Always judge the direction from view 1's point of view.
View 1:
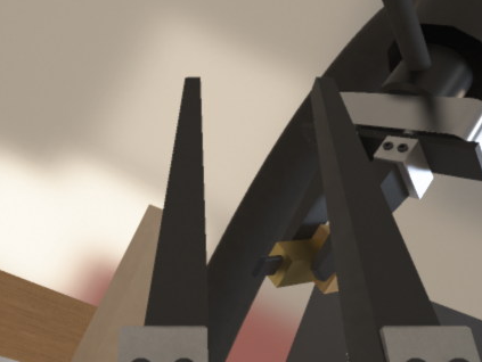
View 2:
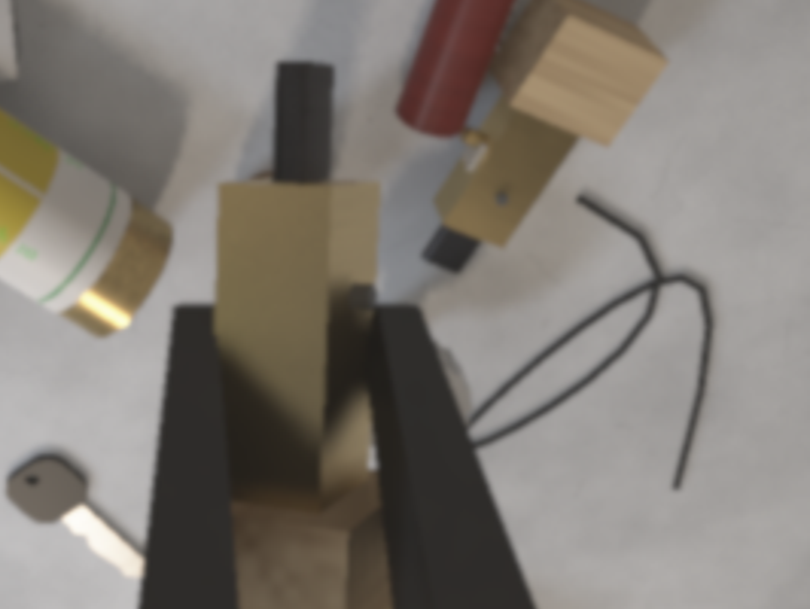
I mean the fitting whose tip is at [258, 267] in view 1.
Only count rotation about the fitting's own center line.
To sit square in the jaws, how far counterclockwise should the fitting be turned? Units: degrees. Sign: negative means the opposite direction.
28
